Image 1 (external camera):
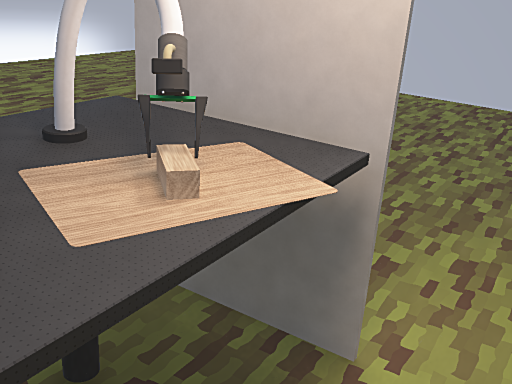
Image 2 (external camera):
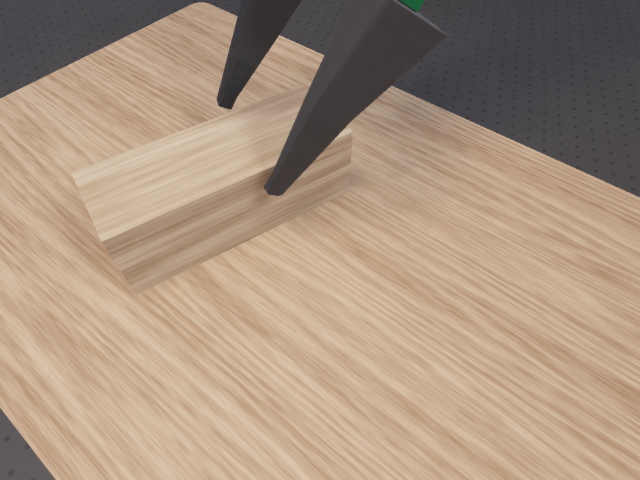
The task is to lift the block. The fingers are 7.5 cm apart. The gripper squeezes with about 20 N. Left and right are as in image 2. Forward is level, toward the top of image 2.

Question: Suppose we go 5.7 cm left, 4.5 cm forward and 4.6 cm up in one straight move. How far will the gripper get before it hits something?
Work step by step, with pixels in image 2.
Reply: Path of the gripper's tip: (245, 145) to (138, 26)
Height above the table: 4.1 cm to 8.7 cm
After 0.9 cm, a finger hits the block at (252, 174).
Answer: About 0.9 cm
